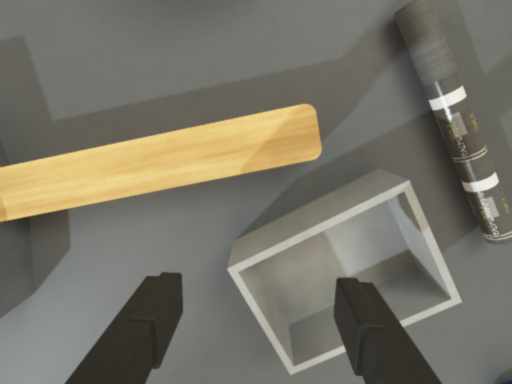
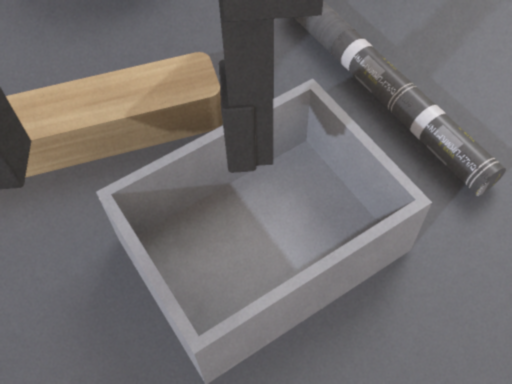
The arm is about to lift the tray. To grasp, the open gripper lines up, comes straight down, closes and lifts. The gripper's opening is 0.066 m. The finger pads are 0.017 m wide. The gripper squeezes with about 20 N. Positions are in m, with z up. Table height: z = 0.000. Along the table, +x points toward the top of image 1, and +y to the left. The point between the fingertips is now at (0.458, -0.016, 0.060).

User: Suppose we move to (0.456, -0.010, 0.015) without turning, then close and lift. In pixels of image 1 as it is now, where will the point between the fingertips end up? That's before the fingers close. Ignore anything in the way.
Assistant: (248, 255)

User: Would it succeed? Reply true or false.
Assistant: true
